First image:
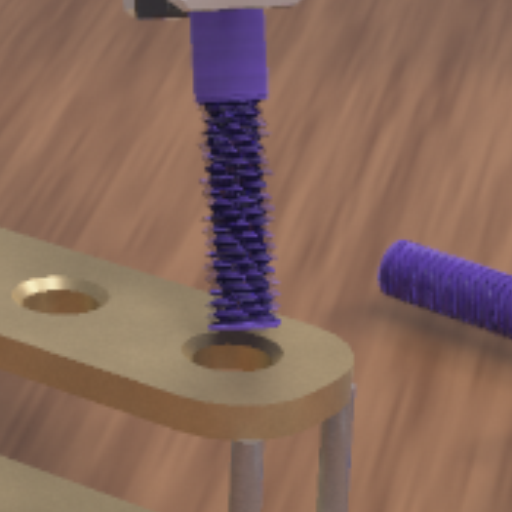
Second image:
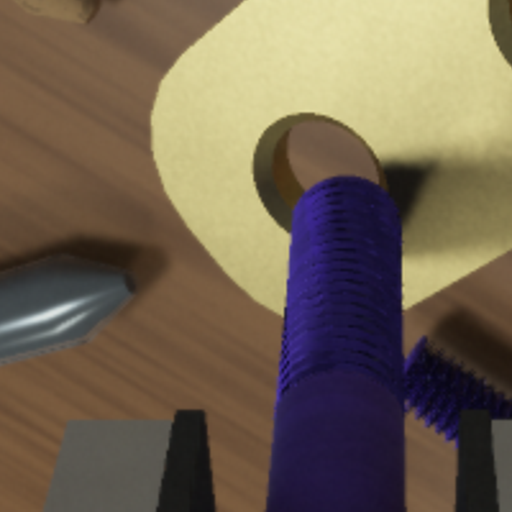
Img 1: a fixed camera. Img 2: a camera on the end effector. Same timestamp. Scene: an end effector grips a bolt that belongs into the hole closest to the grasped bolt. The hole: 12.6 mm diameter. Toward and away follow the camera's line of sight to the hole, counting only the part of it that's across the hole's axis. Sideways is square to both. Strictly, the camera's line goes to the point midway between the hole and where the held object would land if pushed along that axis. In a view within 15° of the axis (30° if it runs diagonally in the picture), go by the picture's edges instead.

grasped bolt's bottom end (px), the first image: x=244, y=328
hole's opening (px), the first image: x=232, y=351
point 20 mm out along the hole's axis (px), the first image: x=237, y=232
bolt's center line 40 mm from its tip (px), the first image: x=229, y=73
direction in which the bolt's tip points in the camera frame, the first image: [0.06, 1.00, 0.03]
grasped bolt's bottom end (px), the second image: x=347, y=223
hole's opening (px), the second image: x=319, y=183
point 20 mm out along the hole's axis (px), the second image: x=242, y=276
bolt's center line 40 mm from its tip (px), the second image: x=338, y=452
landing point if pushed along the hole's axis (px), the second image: x=354, y=214
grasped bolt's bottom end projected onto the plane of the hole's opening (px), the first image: x=243, y=340
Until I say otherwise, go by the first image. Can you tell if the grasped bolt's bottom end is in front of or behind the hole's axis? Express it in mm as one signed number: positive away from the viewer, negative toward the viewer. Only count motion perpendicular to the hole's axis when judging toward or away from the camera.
4.6
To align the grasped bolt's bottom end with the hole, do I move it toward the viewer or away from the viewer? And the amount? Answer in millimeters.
toward, 4.6 mm
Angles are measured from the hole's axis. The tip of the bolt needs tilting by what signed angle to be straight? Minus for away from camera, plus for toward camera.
-20°
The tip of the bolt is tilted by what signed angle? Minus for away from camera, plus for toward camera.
+20°
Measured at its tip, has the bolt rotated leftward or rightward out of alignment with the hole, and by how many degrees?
Rightward, 6°
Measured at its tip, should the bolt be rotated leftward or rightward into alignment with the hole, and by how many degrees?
Leftward, 6°
